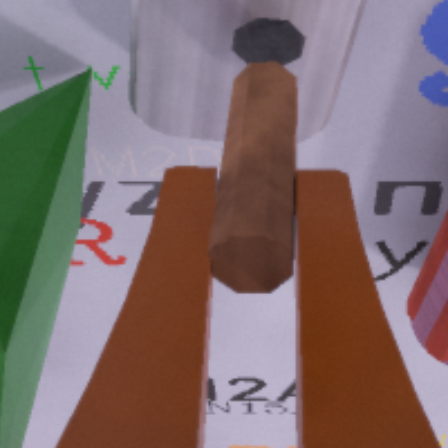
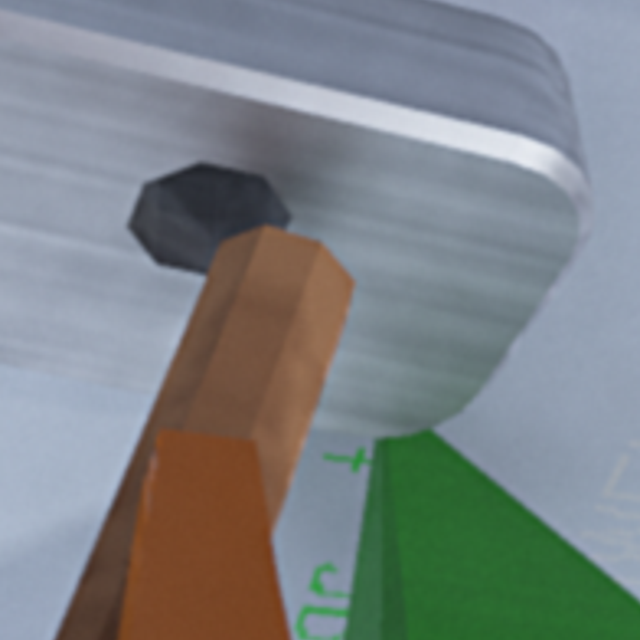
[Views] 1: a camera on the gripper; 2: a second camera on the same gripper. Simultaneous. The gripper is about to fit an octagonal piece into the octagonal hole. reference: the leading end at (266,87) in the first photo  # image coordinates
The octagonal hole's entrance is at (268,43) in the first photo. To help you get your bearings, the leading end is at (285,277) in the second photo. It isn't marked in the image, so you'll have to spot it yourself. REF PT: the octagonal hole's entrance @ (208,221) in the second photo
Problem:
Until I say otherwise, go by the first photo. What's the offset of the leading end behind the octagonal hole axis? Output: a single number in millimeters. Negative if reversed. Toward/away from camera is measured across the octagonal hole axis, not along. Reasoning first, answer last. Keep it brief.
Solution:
The first photo: leading end at (266,87), octagonal hole at (268,43)
The second photo: leading end at (285,277), octagonal hole at (208,221)
Let g be the gap along the axis, d the offset away from the first photo's camera, and s the offset to the right in the first photo
s ≈ -0.2 mm
In the first photo it looks 5.7 mm out along the axis: 0.73 g + 0.69 d = 5.7
In the second photo it looks 4.5 mm across the axis (right is positive): 0.98 d + 0.17 s = 4.5
Solving: g = 3.4 mm, d = 4.6 mm
Answer: 4.6
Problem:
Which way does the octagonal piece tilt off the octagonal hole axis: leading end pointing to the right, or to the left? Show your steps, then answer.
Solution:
Leading end at (266,87)
30 mm back along its center line: (251,253)
If it were straight, that would be at (263,306)
The difference has a component of 11.6 px to the left
At about 9.82 px/mm, that's 11.6 / 9.82 = 1.2 mm
Its tail end leans asin(1.2 / 30) = 2° that way, so its leading end points to the right
Answer: Right
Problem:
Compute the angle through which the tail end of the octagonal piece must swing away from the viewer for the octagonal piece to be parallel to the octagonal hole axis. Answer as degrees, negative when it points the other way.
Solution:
17
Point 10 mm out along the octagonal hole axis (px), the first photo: (267,104)
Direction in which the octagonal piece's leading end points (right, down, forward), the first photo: [0.06, -0.50, 0.87]
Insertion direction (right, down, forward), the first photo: [0.02, -0.73, 0.69]
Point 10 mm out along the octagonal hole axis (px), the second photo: (208,351)
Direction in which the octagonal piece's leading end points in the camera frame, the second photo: [0.31, -0.68, 0.66]
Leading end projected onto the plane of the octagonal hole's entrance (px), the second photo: (284,234)
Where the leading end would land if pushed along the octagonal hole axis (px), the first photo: (266,67)
